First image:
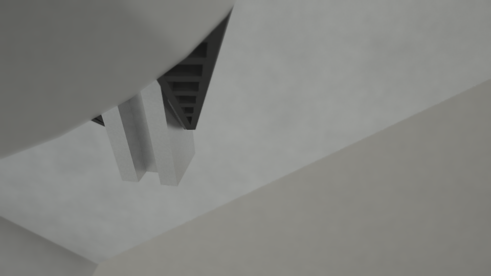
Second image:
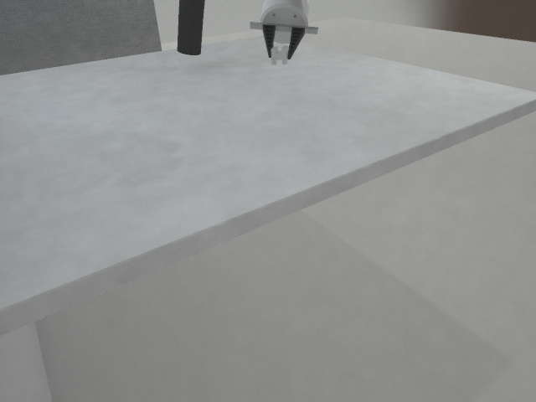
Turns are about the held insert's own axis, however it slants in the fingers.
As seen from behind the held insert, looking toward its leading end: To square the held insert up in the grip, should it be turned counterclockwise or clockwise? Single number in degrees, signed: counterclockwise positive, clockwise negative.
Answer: 7.7

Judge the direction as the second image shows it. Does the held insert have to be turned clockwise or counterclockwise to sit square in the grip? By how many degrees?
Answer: 7.7 degrees clockwise

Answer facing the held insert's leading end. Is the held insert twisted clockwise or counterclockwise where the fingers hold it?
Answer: Counterclockwise
